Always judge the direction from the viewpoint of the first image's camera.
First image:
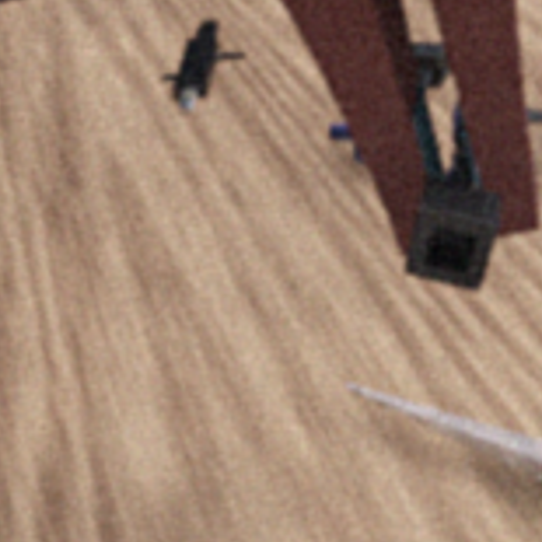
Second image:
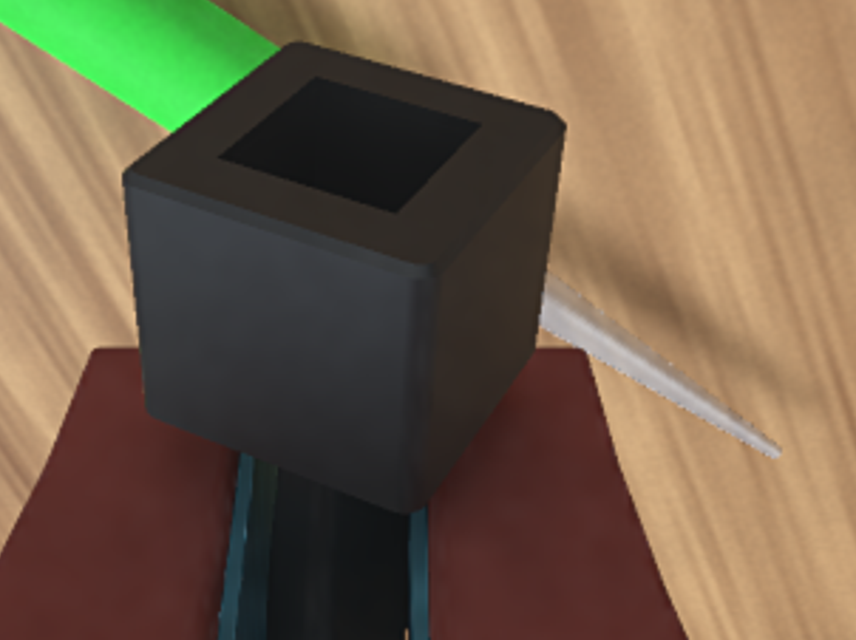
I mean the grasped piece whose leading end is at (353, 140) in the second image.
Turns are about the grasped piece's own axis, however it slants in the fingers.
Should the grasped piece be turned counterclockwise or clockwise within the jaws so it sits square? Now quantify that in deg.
27 degrees counterclockwise
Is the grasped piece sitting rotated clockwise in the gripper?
yes
